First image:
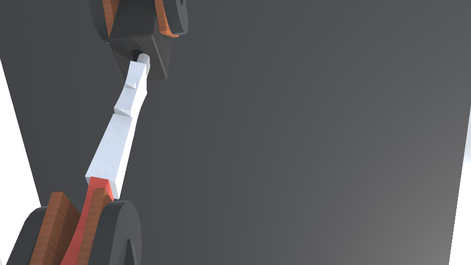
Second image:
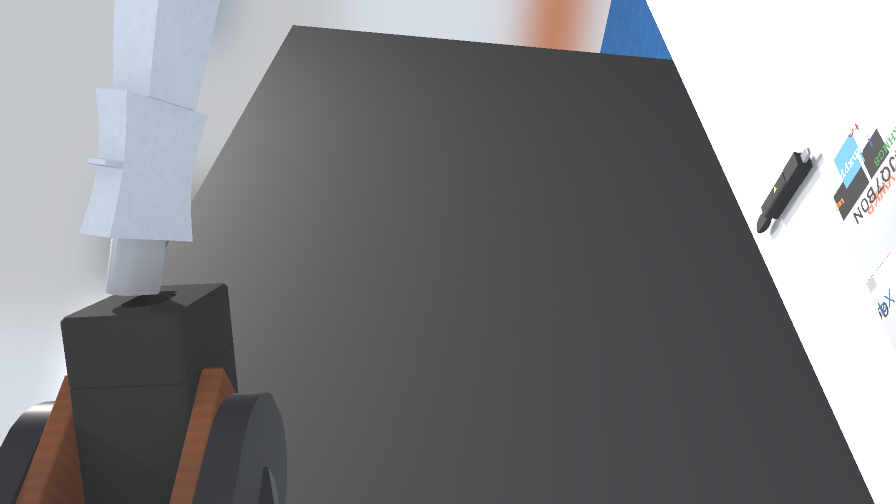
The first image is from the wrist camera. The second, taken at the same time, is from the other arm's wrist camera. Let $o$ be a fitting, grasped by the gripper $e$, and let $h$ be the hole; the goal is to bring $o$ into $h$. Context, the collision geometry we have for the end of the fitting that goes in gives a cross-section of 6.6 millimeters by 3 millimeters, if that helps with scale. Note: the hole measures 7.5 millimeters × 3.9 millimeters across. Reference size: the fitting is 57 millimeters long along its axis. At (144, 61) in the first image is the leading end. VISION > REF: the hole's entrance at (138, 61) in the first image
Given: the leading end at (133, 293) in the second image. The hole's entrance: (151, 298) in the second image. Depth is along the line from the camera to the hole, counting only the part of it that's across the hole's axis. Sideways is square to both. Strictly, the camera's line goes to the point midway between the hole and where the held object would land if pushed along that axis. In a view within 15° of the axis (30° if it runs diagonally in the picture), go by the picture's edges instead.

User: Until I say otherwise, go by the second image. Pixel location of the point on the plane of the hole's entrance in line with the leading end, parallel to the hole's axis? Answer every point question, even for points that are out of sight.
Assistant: (133, 300)

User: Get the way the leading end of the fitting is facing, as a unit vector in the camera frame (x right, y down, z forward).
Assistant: [-0.13, 0.99, 0.03]

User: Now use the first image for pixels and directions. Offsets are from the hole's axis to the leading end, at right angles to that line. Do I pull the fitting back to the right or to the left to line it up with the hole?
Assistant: left

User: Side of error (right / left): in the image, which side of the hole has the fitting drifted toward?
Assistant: Right

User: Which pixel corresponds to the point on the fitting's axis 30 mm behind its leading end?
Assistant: (112, 157)

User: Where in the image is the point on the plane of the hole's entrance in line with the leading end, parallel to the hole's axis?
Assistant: (144, 59)

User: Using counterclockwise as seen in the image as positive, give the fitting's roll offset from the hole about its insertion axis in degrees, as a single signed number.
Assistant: -18

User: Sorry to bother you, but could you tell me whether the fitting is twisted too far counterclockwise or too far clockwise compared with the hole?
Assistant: Clockwise

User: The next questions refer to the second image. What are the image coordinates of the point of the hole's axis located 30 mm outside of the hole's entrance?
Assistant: (117, 9)

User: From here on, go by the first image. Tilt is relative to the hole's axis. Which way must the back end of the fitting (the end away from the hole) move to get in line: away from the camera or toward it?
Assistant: Toward it

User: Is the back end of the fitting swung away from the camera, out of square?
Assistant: Yes

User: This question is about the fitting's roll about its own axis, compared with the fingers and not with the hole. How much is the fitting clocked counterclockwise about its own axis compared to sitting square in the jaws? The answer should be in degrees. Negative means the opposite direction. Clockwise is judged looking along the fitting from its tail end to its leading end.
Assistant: -14

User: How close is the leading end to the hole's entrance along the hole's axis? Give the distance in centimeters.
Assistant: 0.08 cm

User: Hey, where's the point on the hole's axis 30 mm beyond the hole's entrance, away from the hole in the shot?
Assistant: (122, 146)

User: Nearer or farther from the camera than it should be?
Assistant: nearer

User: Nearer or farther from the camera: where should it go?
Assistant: farther

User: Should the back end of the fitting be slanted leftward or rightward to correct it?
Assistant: It should be slanted rightward.

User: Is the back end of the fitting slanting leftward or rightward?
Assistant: It slants leftward.
